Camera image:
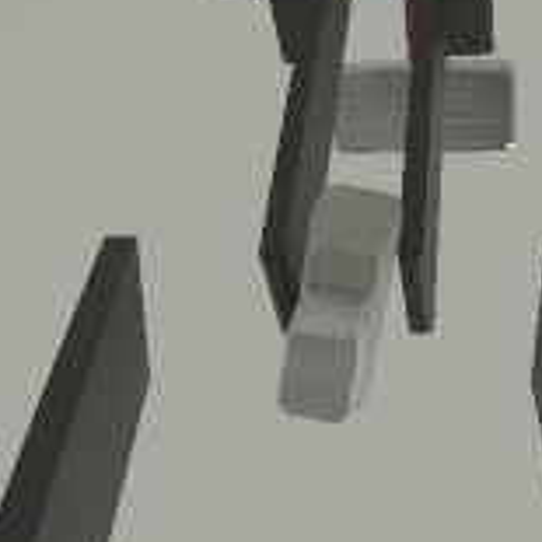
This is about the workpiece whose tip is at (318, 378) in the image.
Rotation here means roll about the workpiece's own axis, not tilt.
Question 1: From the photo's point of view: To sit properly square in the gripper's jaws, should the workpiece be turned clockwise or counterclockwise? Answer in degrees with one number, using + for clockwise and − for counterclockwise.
-13

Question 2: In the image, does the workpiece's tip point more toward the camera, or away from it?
Toward

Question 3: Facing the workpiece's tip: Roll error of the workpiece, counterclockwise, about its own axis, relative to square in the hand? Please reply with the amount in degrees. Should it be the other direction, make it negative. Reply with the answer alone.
-13
